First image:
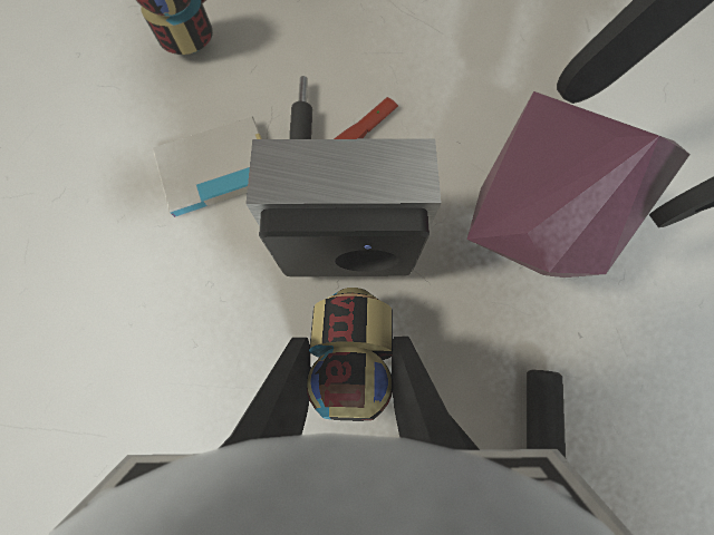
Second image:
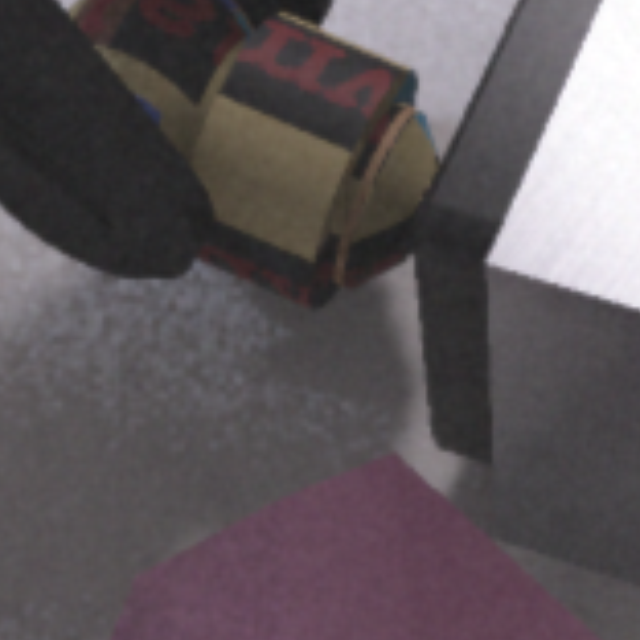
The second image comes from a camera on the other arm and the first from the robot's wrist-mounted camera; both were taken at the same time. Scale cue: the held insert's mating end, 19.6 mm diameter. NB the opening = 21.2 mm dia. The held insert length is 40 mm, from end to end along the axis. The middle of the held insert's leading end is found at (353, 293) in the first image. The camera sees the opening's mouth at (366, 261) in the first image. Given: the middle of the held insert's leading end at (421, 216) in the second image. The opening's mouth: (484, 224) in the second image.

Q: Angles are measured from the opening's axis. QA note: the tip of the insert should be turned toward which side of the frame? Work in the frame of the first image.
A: Left

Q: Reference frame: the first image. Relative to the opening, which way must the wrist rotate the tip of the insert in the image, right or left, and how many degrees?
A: Left, 2 degrees

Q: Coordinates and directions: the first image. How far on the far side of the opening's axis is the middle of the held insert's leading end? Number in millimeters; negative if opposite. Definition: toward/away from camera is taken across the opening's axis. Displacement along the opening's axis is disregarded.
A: 8

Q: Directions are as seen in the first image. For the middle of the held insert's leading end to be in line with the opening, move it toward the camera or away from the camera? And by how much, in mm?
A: toward, 8 mm

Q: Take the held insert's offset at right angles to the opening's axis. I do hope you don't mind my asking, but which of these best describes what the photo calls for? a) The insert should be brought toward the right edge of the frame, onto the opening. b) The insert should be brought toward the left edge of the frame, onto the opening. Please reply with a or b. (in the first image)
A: a

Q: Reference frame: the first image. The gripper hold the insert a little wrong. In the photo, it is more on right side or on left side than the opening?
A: Left side

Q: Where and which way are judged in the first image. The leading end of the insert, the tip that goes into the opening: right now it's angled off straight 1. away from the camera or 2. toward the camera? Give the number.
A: 1
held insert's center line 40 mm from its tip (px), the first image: (348, 418)
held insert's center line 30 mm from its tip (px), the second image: (158, 101)
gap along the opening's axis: 9 mm
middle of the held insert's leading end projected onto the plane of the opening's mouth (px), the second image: (501, 240)
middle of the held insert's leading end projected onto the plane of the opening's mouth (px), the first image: (353, 269)

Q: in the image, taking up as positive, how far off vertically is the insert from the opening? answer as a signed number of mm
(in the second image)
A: -1 mm

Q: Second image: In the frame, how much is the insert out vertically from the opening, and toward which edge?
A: 1 mm, toward the bottom edge
